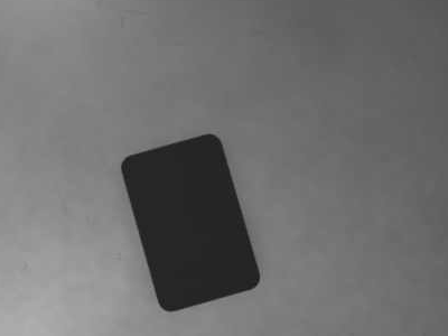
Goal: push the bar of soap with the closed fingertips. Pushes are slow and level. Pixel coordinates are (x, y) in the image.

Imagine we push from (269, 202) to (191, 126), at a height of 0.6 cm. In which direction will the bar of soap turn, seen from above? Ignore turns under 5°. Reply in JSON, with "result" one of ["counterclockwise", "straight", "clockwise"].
{"result": "counterclockwise"}
